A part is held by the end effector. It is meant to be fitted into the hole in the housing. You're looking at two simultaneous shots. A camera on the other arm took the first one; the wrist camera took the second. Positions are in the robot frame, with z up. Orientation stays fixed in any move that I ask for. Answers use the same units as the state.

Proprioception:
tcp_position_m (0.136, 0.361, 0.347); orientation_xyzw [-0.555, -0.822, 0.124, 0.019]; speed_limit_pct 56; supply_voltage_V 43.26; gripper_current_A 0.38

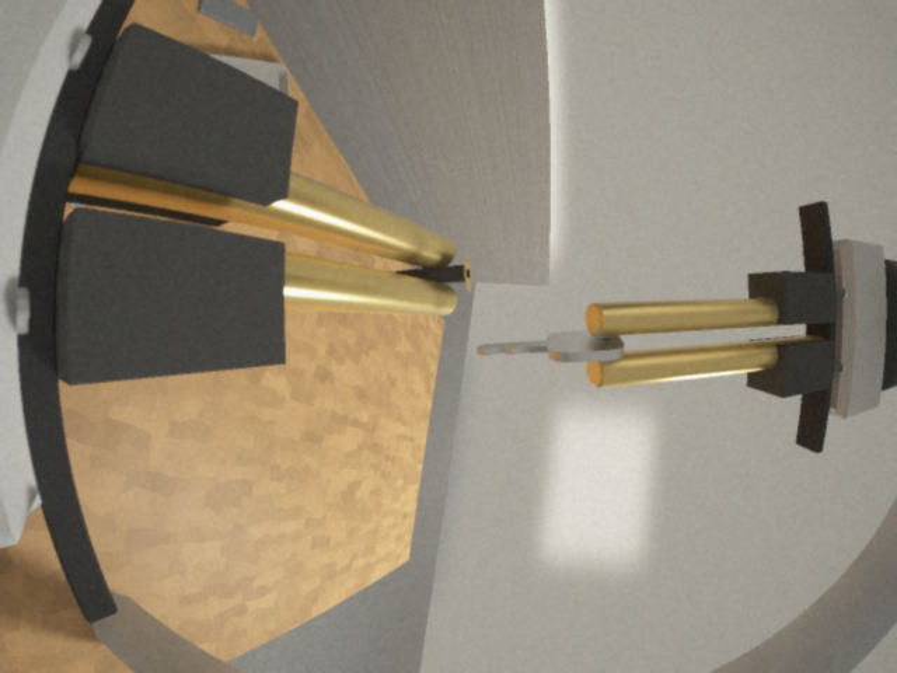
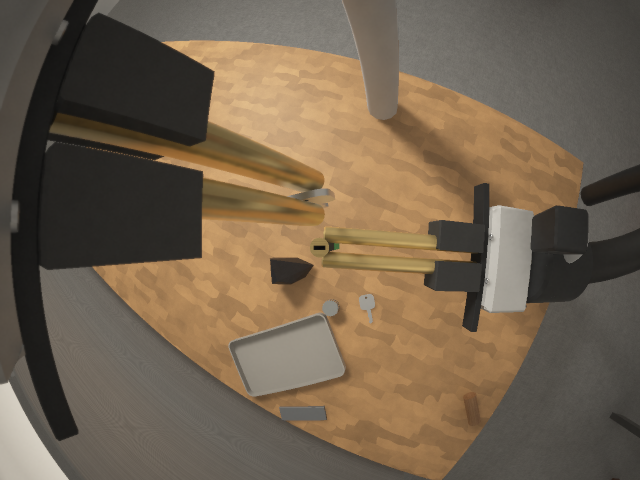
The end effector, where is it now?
(0.136, 0.361, 0.347)
